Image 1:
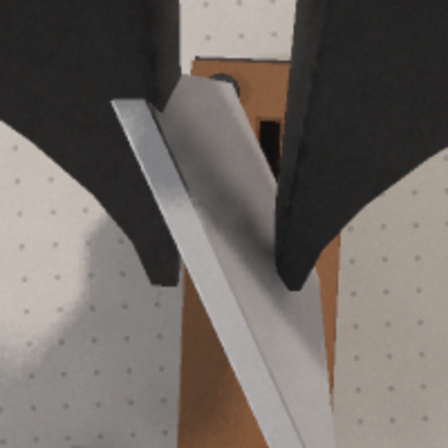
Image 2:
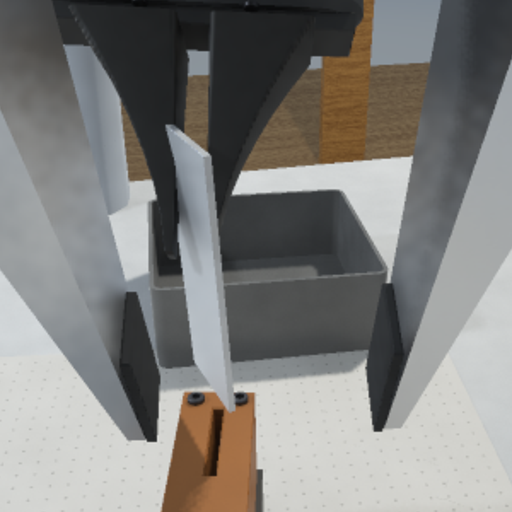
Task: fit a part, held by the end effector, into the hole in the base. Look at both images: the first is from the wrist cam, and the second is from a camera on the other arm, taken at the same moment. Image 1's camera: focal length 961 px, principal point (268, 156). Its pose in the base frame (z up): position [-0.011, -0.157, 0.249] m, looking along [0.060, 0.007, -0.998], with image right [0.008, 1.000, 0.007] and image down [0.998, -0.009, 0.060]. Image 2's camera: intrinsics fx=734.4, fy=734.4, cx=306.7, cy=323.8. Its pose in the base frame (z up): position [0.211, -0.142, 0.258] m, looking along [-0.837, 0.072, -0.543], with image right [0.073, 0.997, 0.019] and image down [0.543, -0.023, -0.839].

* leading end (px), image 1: (268, 183)
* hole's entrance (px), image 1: (266, 220)
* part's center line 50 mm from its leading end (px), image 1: (253, 224)
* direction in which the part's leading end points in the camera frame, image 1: [0.03, -0.06, 1.00]
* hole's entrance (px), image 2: (214, 439)
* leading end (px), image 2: (214, 385)
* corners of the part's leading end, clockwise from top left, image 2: (194, 362), (200, 360), (235, 411), (229, 413)
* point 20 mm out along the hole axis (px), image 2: (211, 395)
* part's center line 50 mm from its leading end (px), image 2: (199, 261)
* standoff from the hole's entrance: 0.0181 m
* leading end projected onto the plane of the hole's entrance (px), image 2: (216, 424)
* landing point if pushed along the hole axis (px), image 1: (268, 174)
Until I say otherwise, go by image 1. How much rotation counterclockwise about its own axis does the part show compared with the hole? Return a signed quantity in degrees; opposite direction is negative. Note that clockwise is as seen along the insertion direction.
27
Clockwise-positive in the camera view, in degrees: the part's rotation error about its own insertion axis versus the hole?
-27°
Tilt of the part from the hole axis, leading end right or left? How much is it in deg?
right, 2°
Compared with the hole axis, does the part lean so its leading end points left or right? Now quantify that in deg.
right, 2°
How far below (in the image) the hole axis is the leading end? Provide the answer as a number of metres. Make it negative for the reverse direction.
-0.0082
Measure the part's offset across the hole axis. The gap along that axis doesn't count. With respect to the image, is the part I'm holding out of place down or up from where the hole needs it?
up
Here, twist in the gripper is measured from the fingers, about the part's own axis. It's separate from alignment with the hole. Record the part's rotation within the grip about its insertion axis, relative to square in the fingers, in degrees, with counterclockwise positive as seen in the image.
+27°
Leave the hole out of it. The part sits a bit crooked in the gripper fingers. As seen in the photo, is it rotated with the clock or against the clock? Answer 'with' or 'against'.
against
